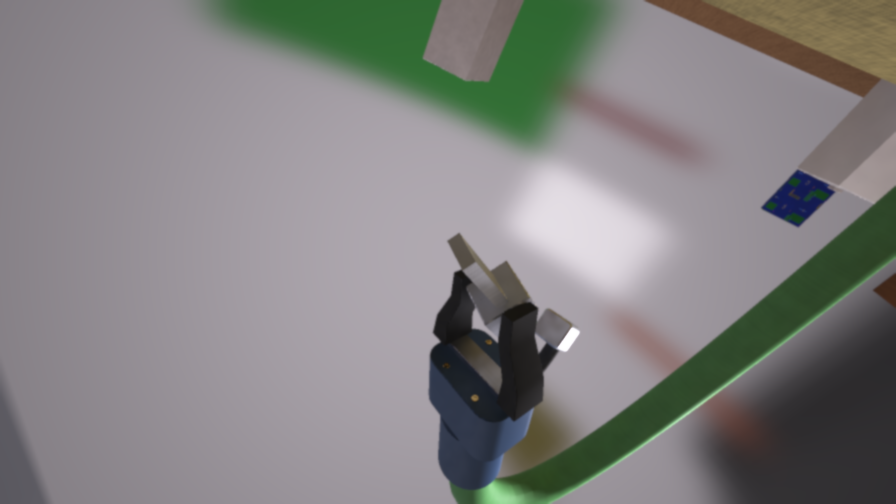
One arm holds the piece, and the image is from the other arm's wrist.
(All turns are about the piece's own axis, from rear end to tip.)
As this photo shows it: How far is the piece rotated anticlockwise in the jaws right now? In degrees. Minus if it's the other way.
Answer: -18
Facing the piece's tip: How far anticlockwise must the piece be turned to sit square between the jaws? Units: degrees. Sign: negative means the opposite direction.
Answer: 18
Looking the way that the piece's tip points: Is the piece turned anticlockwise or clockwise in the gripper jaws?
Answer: anticlockwise
